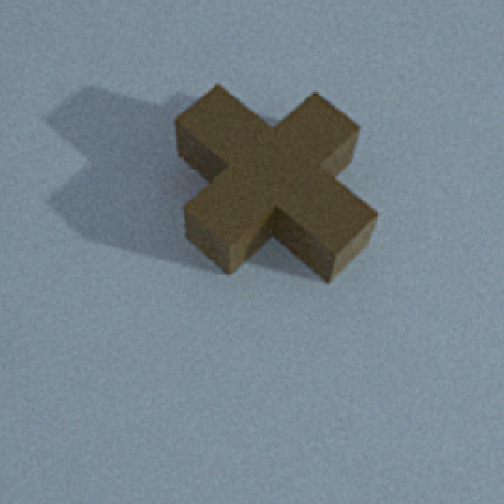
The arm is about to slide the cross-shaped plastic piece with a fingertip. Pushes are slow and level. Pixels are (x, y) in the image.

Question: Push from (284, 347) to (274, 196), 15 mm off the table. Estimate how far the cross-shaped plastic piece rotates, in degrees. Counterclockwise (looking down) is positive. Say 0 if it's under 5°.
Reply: 0
